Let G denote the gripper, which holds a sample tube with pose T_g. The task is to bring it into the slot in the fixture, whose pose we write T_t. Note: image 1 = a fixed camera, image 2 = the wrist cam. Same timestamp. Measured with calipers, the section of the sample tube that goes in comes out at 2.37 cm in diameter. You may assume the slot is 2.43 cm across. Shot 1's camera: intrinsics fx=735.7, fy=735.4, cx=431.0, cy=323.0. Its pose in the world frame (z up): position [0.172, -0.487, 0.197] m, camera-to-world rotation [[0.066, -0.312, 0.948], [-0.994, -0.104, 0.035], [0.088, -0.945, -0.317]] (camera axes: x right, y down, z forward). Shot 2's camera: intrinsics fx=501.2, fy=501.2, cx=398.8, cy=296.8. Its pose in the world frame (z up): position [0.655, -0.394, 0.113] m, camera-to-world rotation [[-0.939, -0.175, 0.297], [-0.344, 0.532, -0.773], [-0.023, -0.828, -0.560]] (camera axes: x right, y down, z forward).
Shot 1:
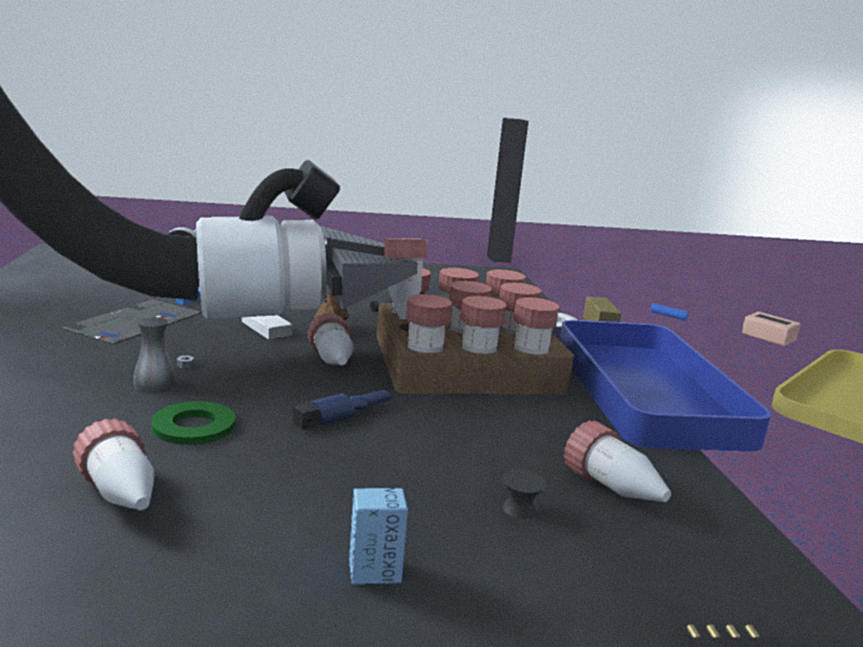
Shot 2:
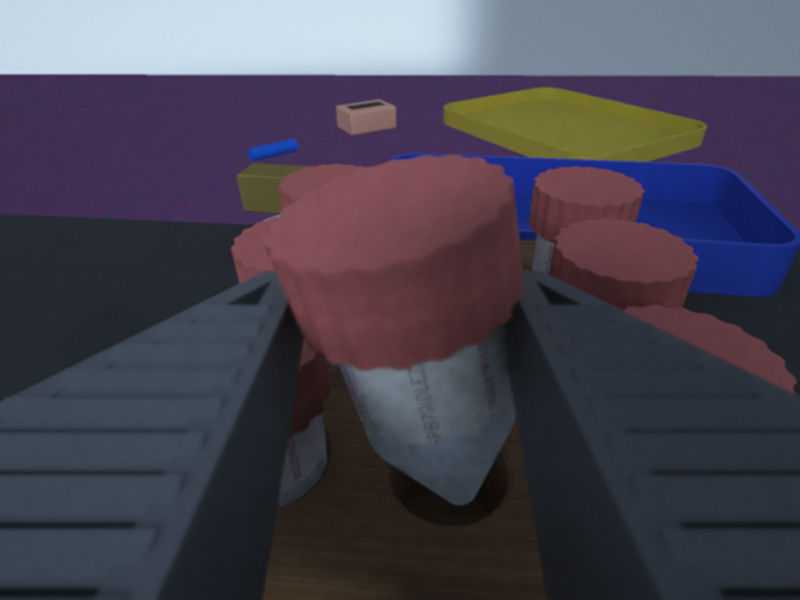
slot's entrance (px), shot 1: [416, 327]
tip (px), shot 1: [403, 318]
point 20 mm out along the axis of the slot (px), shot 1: [418, 300]
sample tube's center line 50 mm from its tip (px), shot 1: [405, 247]
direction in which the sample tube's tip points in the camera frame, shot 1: [-0.03, 0.99, 0.13]
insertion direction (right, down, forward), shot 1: [-0.09, 0.94, 0.32]
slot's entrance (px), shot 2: [448, 467]
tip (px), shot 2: [460, 490]
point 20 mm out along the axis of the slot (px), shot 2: [452, 396]
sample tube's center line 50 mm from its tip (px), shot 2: [397, 249]
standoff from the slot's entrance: 6.8 mm
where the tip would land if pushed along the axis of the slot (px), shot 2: [458, 512]
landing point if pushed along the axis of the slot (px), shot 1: [403, 327]
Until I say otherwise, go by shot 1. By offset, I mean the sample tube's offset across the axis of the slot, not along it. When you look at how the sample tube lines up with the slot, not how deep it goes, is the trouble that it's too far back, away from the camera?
No
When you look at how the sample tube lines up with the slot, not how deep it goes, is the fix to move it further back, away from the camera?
Yes
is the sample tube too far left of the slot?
yes
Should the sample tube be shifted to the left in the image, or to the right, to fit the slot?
It should be shifted to the right.
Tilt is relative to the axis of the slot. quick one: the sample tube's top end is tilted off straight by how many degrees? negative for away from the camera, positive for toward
-11°
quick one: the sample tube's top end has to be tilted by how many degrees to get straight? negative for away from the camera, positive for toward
+11°
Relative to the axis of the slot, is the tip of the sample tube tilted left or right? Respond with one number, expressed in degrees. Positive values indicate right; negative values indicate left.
+3
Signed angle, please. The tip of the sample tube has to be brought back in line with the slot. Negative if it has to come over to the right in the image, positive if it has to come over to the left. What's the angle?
3°
